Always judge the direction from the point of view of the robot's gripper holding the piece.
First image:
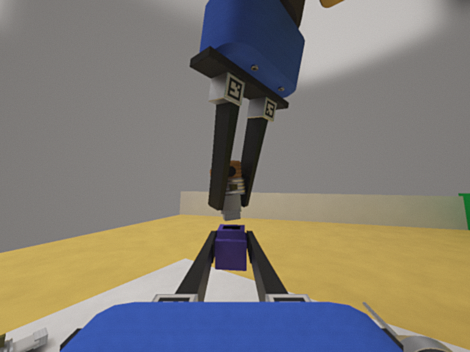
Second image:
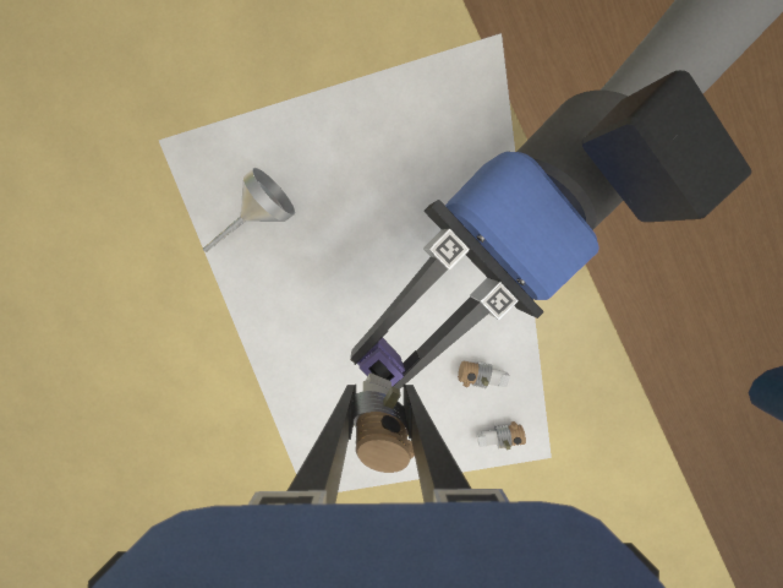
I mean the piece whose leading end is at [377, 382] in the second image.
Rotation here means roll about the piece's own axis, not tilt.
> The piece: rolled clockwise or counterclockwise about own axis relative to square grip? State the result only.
clockwise
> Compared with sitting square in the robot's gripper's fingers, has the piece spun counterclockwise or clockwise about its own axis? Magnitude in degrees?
27.4 degrees clockwise
